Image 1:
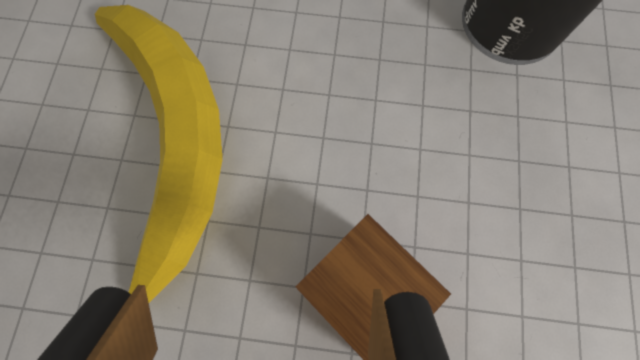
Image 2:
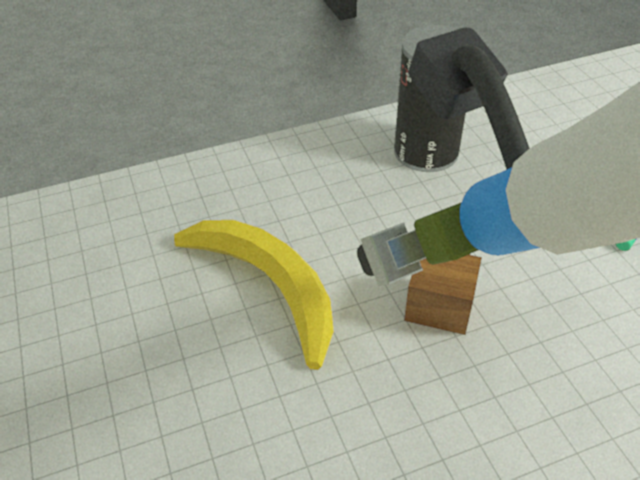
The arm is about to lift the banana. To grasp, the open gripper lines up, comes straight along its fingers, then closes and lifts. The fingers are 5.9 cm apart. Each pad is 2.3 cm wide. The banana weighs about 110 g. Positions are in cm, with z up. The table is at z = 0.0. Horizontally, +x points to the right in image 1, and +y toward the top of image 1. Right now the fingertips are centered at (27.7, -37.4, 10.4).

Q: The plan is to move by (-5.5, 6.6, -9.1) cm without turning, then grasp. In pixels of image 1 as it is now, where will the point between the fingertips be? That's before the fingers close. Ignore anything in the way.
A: (189, 180)

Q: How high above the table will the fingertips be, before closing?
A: 1.3 cm

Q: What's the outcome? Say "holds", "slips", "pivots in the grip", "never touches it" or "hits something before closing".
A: holds
